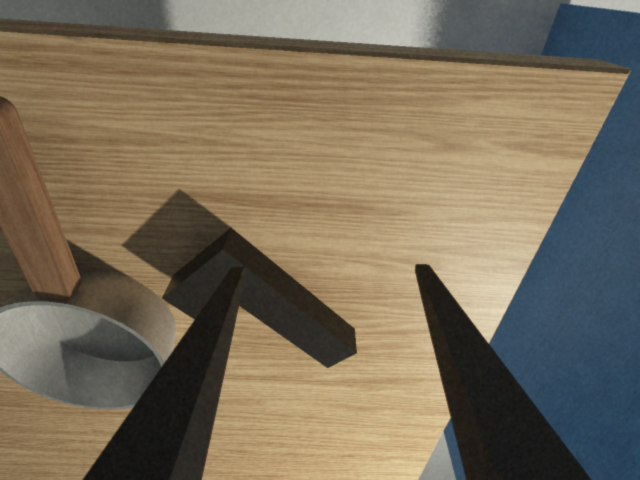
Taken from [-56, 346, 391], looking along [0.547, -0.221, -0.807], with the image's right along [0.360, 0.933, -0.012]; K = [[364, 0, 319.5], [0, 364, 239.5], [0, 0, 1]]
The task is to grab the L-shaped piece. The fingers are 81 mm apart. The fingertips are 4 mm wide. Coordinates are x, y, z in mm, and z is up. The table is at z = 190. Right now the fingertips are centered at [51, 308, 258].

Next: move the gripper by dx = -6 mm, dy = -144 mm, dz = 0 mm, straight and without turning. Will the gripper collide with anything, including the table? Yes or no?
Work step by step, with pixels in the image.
Path of the gripper's tip: [329, 267] to [82, 329]
Height above the table: 68 mm to 68 mm
Nothing is in the way.
Answer: No
